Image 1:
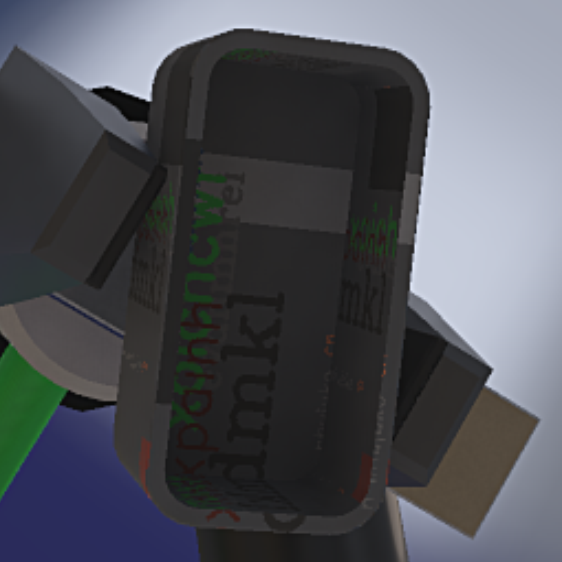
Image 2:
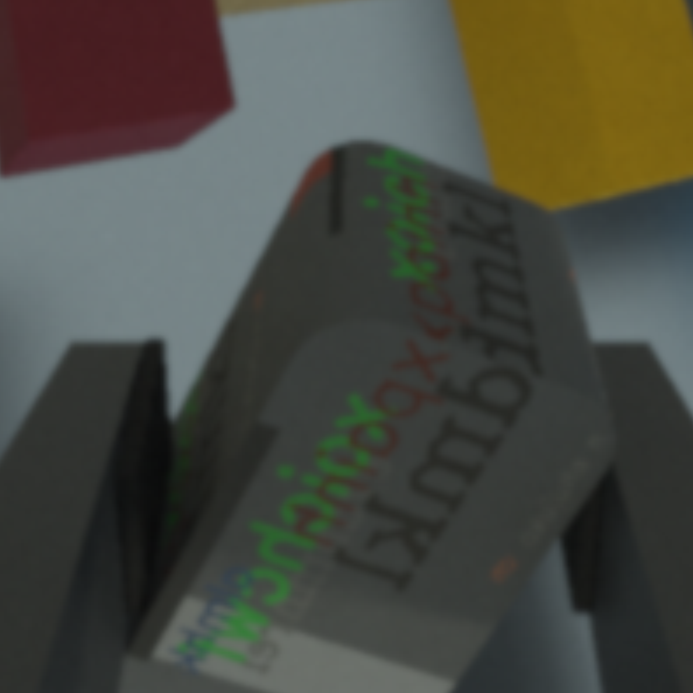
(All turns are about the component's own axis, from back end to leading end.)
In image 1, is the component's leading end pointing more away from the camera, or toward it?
Toward

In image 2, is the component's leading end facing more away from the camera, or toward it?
Away

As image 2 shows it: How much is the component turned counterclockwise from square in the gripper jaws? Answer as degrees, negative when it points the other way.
-25

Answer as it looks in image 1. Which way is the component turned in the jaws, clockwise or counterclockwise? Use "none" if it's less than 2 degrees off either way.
Counterclockwise
